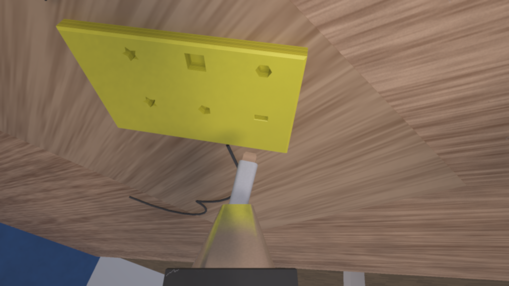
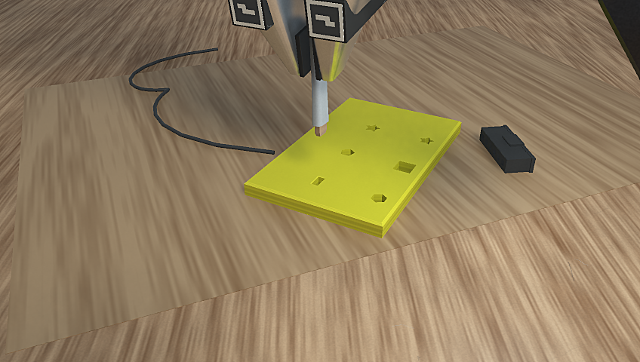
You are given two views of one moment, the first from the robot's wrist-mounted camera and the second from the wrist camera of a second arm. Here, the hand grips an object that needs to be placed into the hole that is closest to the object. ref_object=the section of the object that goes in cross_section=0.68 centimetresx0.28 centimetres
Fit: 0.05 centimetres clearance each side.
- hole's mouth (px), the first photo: (260, 118)
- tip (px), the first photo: (250, 153)
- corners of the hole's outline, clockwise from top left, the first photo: (254, 115), (267, 116), (267, 121), (254, 119)
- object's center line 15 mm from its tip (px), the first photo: (244, 179)
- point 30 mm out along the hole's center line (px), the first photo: (251, 161)
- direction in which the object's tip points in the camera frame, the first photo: [0.20, -0.82, 0.54]
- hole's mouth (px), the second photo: (318, 180)
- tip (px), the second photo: (320, 134)
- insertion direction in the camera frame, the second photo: [0.00, 0.85, 0.53]
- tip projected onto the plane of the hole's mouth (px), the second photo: (321, 180)
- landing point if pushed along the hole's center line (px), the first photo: (258, 116)

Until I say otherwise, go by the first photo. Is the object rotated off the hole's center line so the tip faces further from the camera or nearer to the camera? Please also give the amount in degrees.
3° nearer

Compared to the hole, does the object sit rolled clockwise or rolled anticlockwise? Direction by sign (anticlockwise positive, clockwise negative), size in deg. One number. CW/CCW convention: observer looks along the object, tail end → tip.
-2

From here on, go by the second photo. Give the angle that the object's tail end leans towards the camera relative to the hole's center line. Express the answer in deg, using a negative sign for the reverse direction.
-3

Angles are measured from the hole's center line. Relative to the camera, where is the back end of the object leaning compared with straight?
Away from the camera
